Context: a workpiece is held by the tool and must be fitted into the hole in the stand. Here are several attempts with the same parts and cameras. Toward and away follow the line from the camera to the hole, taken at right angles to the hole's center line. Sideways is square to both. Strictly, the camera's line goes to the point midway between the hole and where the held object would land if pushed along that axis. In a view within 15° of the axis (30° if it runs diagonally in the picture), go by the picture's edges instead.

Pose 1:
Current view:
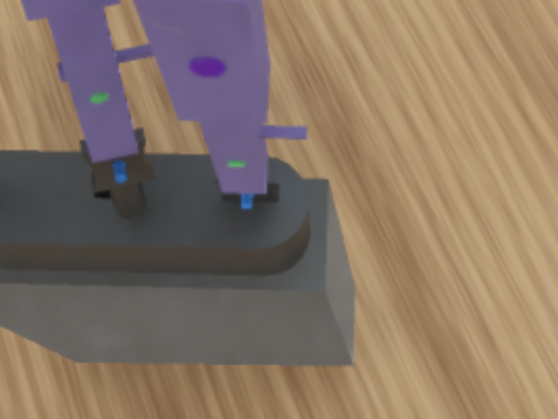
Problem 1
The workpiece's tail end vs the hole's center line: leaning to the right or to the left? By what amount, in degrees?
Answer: 0.7° right
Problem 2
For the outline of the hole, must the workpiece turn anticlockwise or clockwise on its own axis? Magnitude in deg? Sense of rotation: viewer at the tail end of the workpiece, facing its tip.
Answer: 18.2° clockwise
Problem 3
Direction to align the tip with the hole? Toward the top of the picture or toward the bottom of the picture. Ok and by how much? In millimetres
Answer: 5 mm up

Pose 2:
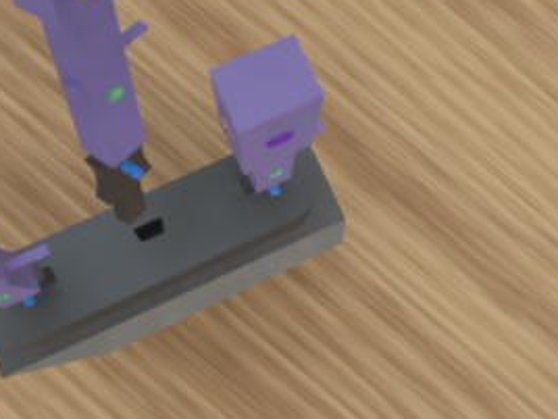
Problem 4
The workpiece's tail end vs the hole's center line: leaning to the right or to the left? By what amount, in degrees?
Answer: 3.1° left
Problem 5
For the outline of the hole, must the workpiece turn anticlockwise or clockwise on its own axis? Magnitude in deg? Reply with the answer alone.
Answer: 28.2° clockwise
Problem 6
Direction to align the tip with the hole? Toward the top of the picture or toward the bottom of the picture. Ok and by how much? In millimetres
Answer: 0 mm

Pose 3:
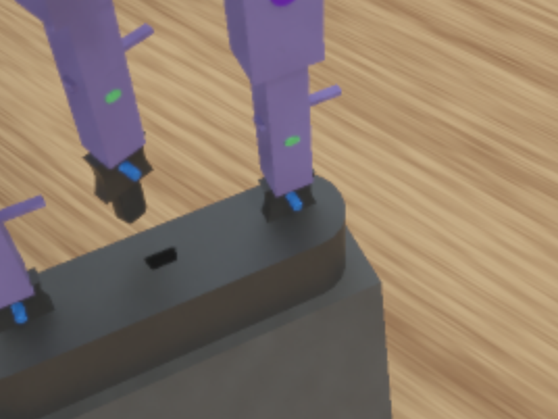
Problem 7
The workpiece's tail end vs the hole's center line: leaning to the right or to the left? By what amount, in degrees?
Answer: 1.2° right
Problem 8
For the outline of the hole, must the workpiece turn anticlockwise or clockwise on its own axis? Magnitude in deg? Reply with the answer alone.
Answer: 20.9° clockwise
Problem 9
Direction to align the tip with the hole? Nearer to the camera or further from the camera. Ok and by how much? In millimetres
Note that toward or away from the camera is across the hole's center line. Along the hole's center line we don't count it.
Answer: 4 mm nearer
